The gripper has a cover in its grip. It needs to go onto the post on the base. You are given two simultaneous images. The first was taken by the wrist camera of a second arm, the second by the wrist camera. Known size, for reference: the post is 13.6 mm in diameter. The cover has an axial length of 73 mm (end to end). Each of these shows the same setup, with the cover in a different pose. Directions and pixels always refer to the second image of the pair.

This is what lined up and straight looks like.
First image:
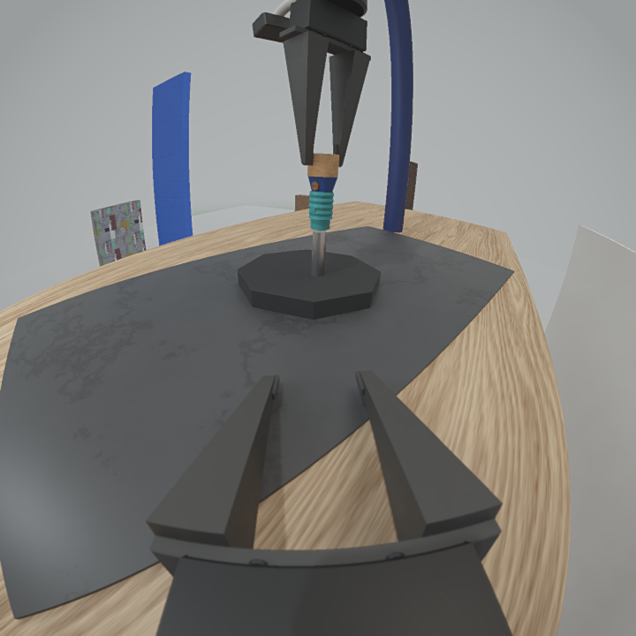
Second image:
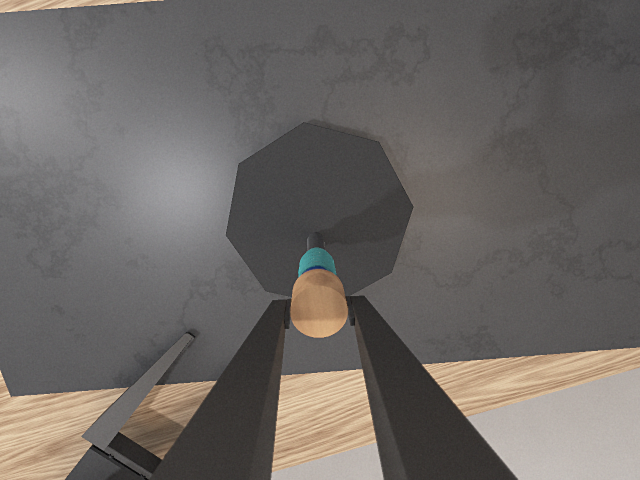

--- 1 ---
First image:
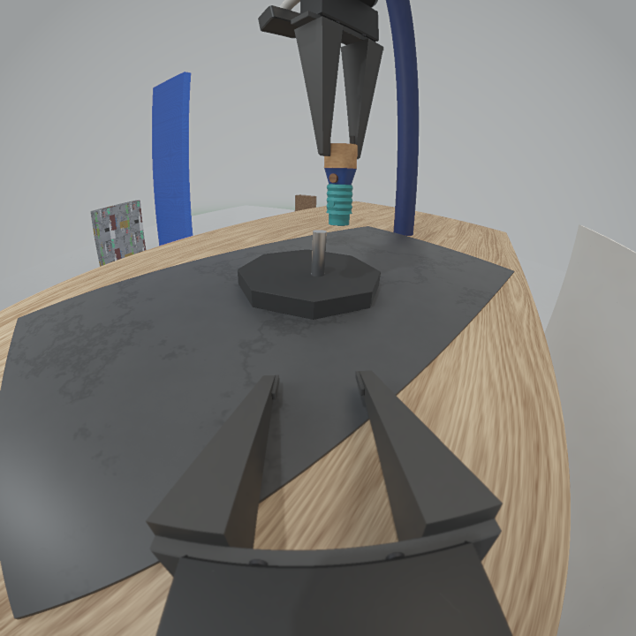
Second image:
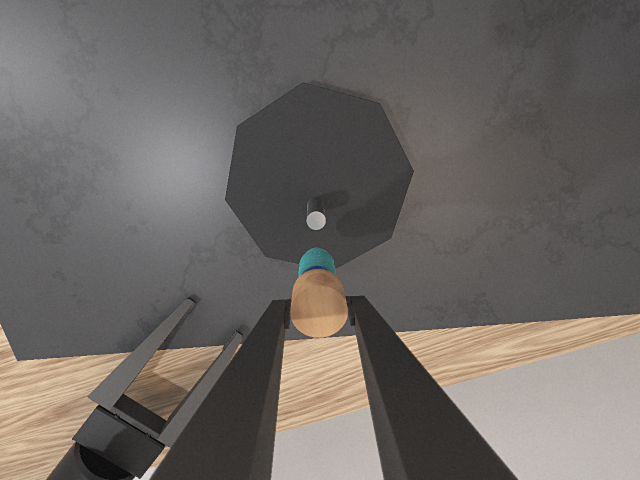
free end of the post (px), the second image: (316, 220)
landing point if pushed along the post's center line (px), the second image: (316, 253)
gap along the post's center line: 11.7 mm

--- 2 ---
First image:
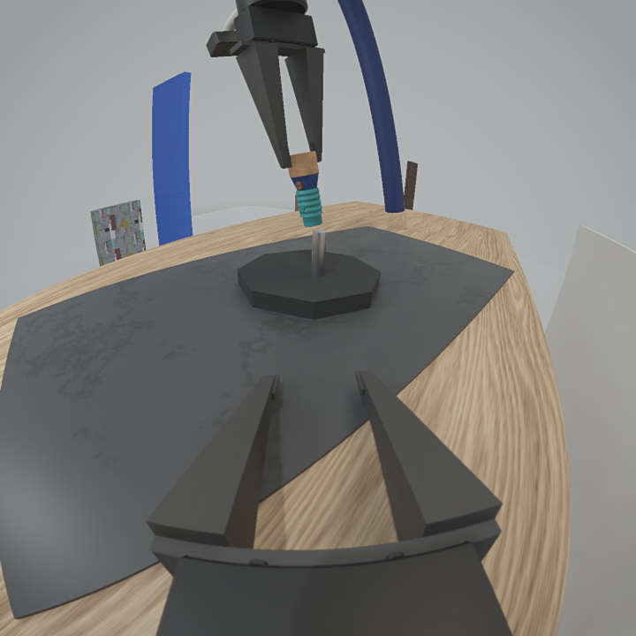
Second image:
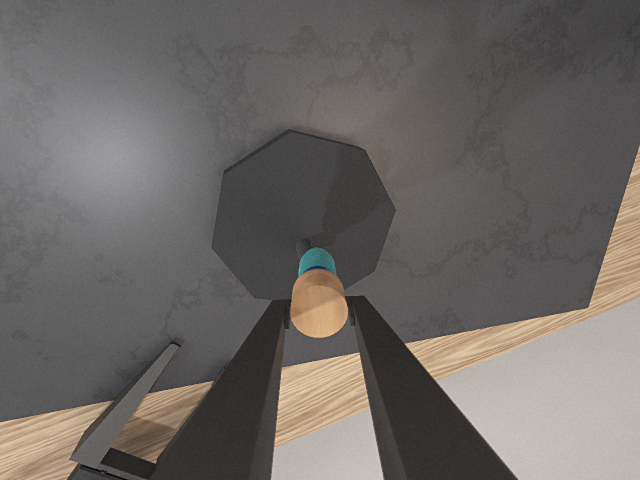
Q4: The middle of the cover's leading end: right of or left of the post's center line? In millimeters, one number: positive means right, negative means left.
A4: 5.4
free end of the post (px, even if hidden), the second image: (313, 272)
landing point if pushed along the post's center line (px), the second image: (315, 257)
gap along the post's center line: 4.5 mm
